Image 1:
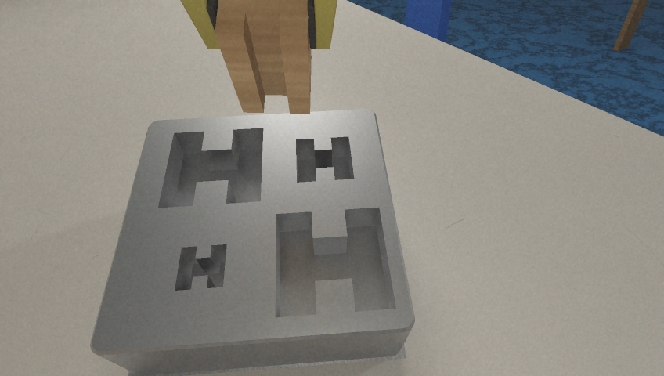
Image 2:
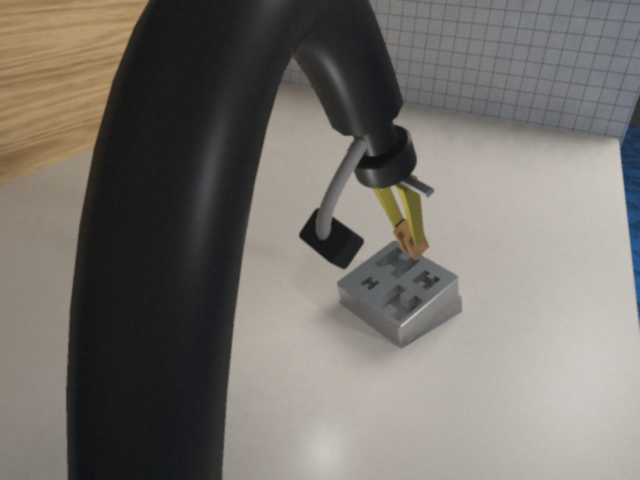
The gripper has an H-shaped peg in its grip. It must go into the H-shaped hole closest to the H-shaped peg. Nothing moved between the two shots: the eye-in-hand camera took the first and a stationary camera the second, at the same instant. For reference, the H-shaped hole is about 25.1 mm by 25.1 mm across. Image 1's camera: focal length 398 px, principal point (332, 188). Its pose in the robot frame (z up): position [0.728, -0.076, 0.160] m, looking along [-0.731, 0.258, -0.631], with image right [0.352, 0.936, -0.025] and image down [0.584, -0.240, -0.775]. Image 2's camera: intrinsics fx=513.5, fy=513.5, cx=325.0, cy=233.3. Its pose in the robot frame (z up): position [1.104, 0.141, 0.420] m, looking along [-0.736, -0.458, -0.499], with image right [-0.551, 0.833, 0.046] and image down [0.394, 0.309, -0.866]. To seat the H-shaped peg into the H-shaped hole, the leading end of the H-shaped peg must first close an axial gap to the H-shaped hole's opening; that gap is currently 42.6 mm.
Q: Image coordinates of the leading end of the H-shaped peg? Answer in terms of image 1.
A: (278, 84)
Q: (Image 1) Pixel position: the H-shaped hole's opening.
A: (323, 158)
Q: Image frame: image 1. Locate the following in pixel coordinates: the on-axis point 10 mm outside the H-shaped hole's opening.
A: (323, 143)
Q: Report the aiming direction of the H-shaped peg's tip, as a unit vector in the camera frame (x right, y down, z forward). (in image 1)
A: [-0.04, 0.30, 0.95]
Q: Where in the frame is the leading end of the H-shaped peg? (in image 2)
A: (415, 248)
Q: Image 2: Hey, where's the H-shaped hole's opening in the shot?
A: (426, 279)
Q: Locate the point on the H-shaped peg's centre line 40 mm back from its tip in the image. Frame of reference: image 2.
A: (407, 230)
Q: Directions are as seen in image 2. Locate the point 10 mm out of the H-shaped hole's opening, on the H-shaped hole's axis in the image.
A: (425, 274)
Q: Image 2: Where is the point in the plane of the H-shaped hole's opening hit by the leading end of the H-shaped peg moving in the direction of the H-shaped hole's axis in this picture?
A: (417, 273)
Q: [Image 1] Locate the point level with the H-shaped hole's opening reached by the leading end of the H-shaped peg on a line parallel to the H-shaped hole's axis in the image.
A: (289, 158)
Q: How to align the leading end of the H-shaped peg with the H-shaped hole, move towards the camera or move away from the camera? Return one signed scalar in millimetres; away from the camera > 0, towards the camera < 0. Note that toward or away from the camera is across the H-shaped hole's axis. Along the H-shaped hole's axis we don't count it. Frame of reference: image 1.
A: -1.9
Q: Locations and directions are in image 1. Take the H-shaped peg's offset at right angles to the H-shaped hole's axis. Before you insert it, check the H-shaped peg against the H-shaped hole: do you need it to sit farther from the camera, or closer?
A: Closer
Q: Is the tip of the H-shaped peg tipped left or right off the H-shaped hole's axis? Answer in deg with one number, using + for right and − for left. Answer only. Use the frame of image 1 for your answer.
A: 0
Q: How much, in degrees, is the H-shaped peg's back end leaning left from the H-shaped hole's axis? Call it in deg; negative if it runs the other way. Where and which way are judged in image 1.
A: 0
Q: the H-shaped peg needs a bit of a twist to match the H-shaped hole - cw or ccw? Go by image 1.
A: ccw
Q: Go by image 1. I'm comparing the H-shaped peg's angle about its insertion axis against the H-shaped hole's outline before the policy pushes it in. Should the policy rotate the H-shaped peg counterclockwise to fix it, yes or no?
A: Yes.
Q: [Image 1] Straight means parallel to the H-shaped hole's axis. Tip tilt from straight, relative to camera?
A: 18° away from the camera.
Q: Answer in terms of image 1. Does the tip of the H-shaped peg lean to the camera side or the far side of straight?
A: It leans to the far side, by 18°.
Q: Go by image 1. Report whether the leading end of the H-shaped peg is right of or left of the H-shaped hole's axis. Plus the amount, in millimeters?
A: Left, 15.7 mm
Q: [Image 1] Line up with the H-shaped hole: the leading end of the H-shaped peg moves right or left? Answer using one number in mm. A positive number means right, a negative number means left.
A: 15.7
